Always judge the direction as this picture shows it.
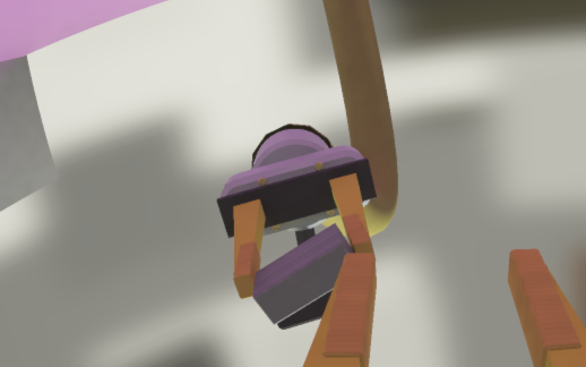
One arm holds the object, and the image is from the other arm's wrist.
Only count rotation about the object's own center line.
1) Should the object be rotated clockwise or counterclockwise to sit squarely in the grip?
clockwise
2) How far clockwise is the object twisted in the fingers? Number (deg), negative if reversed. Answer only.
-17
